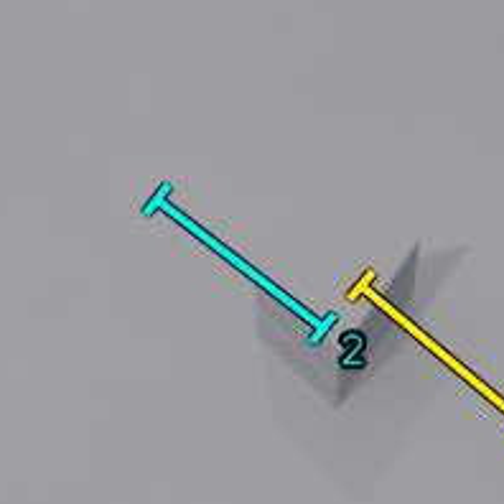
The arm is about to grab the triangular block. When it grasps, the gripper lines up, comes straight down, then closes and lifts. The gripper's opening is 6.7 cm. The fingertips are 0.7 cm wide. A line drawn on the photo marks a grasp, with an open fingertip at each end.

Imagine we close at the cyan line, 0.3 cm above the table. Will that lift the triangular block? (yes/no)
no
